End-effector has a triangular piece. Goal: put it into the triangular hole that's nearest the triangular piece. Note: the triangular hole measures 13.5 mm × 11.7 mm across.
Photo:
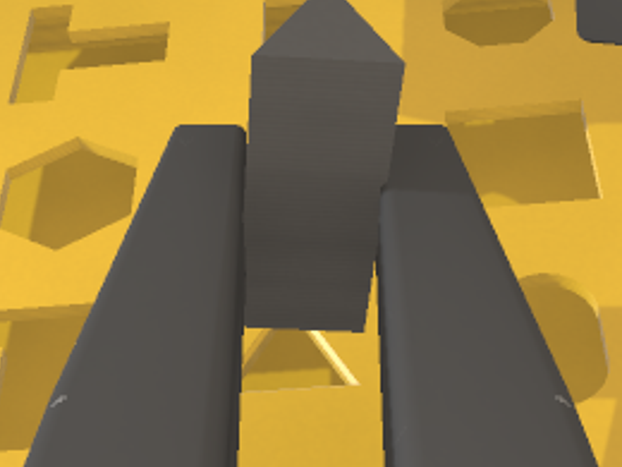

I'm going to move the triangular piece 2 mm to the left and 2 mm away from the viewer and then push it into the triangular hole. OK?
No. Swing the triangular piece's upper end 11° to the left, pivoting on its tip. Then make that move, and slide it straight in.
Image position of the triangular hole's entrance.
(287, 356)
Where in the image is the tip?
(301, 301)
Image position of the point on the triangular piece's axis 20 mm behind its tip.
(315, 157)
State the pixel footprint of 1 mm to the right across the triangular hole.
9.4
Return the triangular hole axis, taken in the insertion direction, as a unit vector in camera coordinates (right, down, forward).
[0.12, 0.72, 0.69]
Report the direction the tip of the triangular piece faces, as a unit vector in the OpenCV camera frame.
[-0.07, 0.73, 0.68]
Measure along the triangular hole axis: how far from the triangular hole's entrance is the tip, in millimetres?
10 mm
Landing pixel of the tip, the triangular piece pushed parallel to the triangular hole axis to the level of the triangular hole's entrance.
(312, 363)
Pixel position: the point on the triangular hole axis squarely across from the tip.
(274, 295)
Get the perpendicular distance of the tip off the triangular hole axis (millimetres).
3 mm
